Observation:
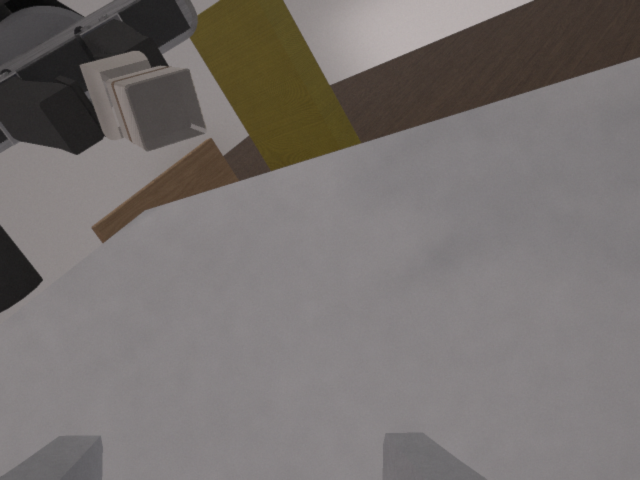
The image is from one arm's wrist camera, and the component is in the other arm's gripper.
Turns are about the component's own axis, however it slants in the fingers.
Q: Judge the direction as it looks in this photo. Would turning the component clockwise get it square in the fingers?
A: No
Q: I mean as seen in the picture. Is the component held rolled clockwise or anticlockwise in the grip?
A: Clockwise
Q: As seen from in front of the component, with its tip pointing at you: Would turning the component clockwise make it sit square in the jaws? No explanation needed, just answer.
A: No
